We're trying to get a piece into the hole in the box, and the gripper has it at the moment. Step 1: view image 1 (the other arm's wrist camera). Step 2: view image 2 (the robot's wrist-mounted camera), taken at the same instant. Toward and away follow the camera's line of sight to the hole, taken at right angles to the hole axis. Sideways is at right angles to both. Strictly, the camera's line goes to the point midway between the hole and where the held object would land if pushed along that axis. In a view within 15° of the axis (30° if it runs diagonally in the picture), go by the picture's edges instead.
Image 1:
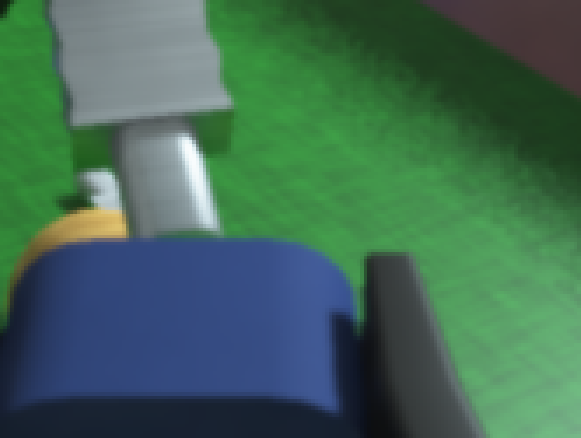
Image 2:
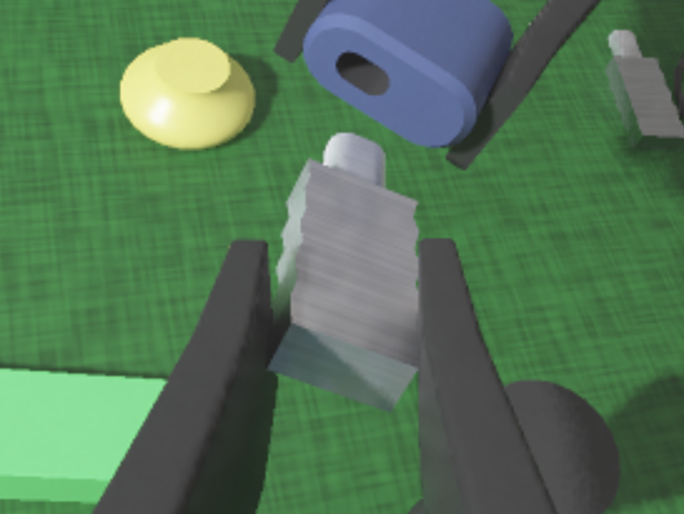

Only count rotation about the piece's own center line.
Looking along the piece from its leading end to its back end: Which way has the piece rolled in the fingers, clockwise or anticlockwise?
anticlockwise
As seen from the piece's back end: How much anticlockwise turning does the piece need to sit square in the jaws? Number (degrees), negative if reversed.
25
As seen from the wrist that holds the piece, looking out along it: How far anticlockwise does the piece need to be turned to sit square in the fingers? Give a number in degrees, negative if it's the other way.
25
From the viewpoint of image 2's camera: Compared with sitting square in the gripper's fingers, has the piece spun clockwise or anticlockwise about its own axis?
clockwise
